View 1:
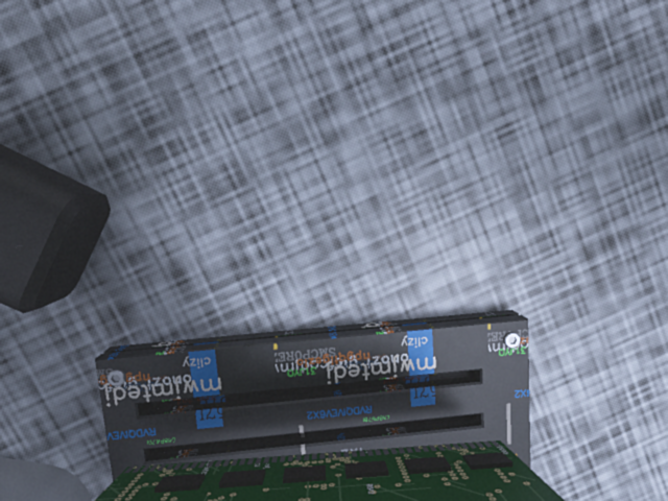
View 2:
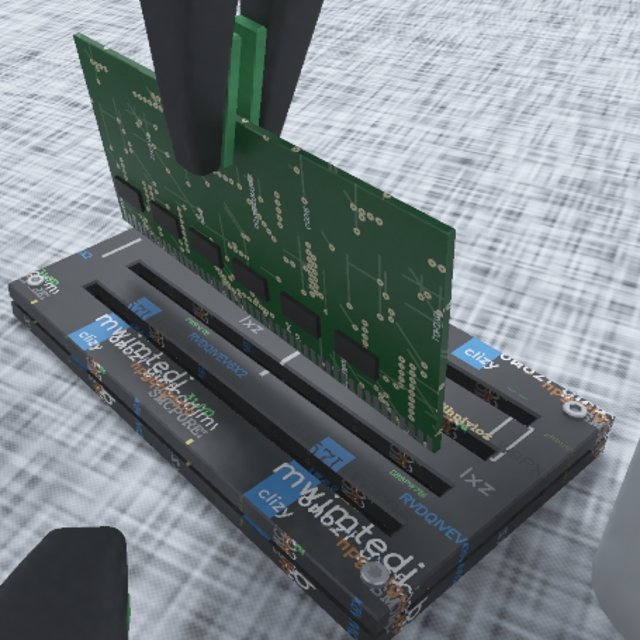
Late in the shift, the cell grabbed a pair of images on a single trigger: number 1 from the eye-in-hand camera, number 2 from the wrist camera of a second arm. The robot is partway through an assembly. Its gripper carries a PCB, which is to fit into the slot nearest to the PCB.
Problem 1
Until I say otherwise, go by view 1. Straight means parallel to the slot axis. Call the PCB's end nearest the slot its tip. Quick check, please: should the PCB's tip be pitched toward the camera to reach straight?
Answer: Yes
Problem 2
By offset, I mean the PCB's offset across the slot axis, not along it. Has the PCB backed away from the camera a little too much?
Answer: No
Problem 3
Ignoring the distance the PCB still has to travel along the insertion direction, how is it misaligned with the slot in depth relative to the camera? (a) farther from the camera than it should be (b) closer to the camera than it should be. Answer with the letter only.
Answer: b
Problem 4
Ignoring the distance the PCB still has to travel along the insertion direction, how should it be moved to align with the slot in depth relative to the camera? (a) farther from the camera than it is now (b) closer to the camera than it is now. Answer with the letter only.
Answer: a
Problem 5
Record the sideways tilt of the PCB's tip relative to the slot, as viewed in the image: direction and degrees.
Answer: Right, 1.9°
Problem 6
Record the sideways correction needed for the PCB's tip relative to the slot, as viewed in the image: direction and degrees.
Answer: Left, 1.9°
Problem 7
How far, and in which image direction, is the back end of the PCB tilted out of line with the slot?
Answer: 1.9° to the left
